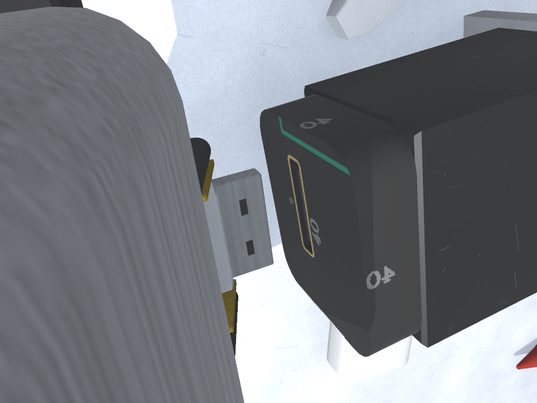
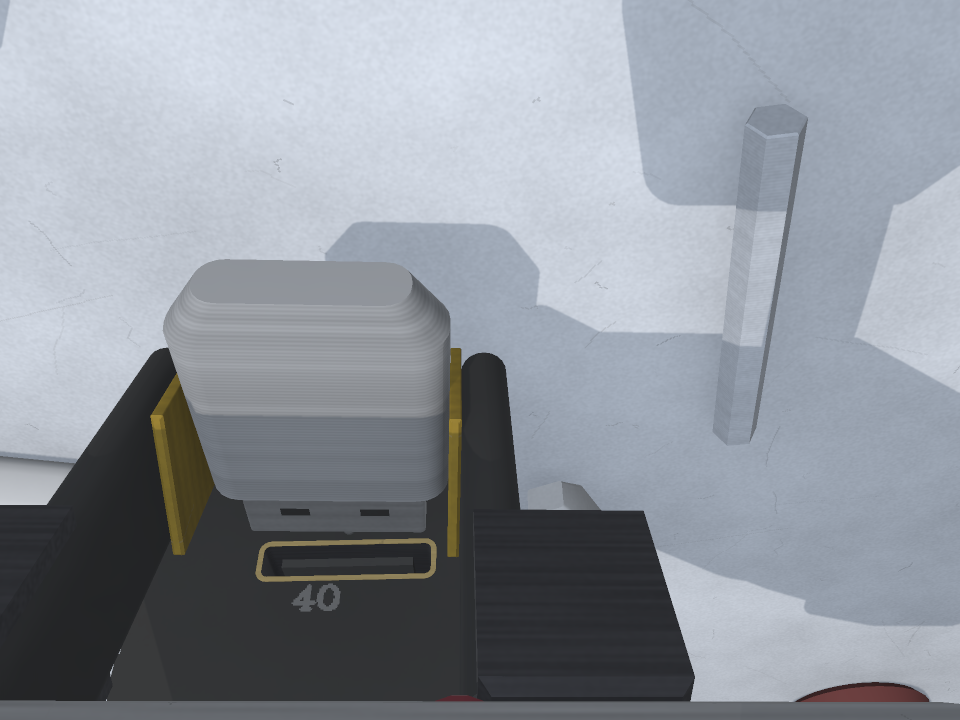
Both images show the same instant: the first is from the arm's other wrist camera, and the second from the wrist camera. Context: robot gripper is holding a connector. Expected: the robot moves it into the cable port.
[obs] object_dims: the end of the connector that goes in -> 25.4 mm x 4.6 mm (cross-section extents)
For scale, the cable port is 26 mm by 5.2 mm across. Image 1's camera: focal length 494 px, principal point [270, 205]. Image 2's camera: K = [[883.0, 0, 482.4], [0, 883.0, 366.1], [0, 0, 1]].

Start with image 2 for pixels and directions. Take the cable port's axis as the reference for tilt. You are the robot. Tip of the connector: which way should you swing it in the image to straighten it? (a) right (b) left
a
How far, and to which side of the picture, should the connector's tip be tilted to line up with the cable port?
3° to the right
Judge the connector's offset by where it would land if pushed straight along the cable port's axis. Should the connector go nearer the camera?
Yes
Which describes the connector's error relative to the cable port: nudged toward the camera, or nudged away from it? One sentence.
It's nudged away from the camera.
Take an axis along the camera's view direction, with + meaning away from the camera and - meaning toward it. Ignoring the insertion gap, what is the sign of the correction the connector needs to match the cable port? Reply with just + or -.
-
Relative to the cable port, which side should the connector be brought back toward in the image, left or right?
Left
